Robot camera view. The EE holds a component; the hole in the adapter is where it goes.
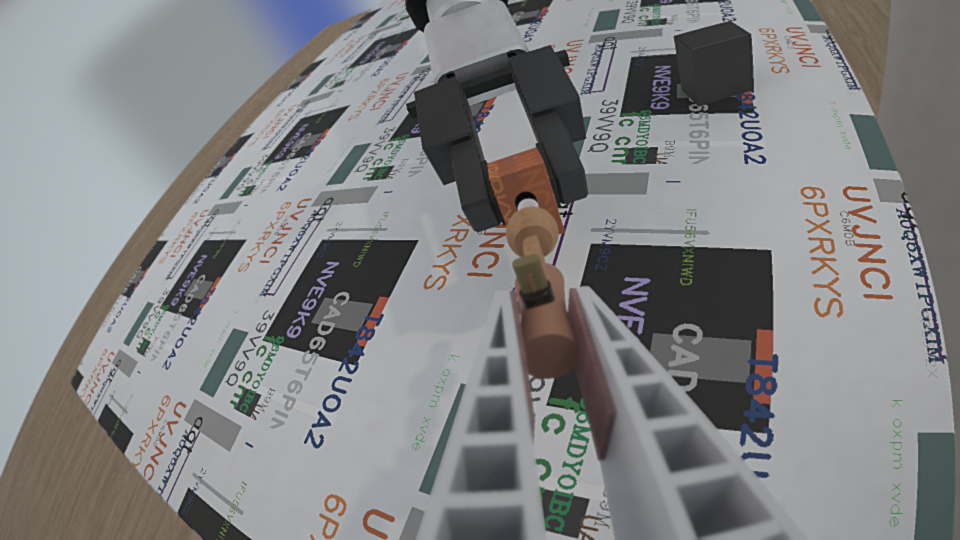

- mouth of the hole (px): [525, 201]
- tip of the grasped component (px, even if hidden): [528, 205]
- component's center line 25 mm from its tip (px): [532, 236]
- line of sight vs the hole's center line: 23°
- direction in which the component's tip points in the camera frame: [0.03, -0.53, 0.85]
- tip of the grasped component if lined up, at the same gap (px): [528, 211]
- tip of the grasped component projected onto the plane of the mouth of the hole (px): [525, 196]
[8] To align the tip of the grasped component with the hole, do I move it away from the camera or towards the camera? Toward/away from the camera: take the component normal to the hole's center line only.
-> away
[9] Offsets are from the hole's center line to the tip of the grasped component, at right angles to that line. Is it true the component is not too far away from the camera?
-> Yes
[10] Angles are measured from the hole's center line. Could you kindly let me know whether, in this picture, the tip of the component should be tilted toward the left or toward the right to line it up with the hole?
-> The tip should be tilted toward the left.
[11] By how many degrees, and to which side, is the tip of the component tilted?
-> 3° to the right
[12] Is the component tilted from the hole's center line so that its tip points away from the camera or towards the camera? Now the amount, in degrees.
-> 1° towards
